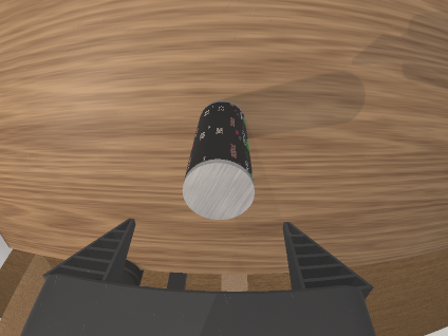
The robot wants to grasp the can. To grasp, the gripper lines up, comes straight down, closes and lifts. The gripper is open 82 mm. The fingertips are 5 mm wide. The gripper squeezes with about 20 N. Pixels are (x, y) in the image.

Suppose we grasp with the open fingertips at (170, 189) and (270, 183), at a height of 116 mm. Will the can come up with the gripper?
Yes.
